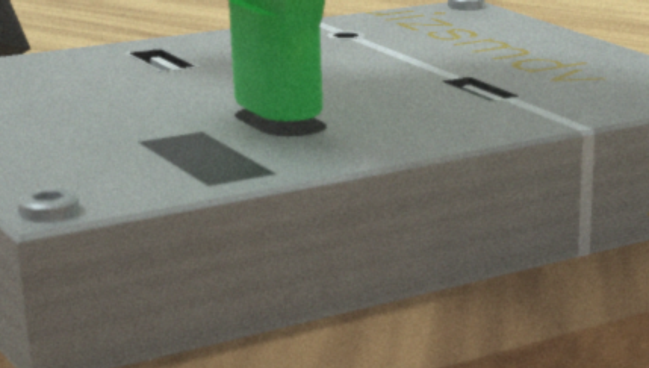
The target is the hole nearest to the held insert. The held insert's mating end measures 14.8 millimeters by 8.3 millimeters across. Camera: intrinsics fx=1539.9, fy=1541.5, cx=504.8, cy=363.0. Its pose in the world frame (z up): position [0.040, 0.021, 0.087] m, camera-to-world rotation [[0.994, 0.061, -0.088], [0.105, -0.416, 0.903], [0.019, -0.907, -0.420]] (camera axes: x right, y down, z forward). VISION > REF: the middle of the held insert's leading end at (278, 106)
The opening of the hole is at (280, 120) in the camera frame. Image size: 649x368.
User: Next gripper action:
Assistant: It's lined up and straight, so guide it straight in.
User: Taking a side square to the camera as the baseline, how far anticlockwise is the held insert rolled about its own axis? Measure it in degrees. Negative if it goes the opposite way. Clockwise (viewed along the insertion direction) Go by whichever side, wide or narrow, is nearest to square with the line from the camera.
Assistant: 27
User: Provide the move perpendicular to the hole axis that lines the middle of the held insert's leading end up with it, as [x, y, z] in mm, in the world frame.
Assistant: [0.1, 0.1, 0.0]
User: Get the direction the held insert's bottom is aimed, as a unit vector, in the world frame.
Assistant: [0.00, 0.00, -1.00]
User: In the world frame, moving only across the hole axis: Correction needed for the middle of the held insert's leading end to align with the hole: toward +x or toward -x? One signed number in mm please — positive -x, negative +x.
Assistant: -0.1
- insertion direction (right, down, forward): [-0.02, 0.91, 0.42]
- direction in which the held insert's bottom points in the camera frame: [-0.02, 0.91, 0.42]
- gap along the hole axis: 1.9 mm
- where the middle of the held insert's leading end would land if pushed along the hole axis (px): (279, 120)
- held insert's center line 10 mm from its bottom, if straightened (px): (275, 28)
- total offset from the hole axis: 0.2 mm
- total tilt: 0°
